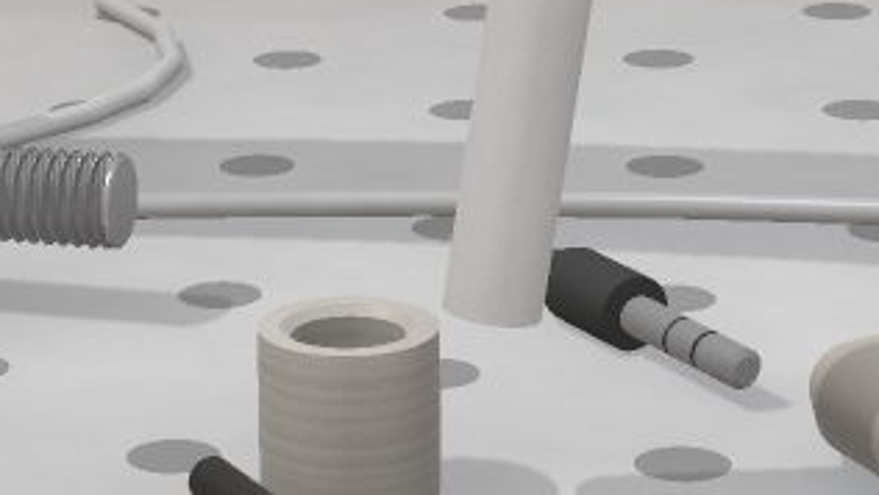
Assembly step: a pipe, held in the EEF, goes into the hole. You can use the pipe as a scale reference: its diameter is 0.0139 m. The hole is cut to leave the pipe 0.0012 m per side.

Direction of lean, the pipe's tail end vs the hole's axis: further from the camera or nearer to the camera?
Further
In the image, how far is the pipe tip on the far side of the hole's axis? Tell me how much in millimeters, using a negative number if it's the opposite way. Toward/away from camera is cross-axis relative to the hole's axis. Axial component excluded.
-1
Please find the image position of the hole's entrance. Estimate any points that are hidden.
(348, 325)
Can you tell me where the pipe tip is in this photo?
(491, 312)
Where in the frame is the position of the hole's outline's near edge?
(347, 345)
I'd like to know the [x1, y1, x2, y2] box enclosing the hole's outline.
[290, 306, 406, 344]
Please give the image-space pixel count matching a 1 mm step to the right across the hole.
7.2
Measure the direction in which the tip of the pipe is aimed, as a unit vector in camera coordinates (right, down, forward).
[-0.11, 0.95, 0.30]
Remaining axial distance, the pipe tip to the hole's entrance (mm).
2 mm
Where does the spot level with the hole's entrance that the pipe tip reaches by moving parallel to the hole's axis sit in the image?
(491, 327)
